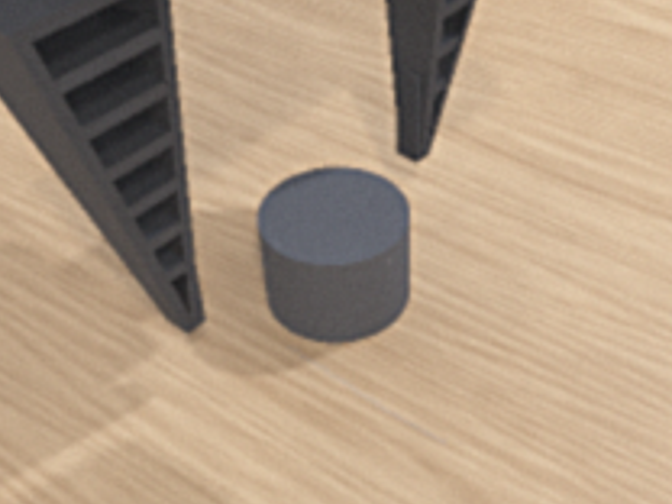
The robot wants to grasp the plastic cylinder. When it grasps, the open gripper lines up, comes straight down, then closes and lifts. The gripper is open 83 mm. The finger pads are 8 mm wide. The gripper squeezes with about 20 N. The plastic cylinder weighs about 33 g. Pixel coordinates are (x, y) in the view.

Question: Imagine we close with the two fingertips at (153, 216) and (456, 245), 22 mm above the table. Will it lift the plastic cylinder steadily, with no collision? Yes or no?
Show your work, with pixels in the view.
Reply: Way in: clear.
The fingers overlap it by 6 mm from their tips.
Width at the pads: 39 mm
Once gripped, the pads press on it head-on.
Weight: about 33 g
Center of mass: (336, 253), 1 mm horizontally from the middle of where it's gripped
The pads can hold that.
Answer: Yes
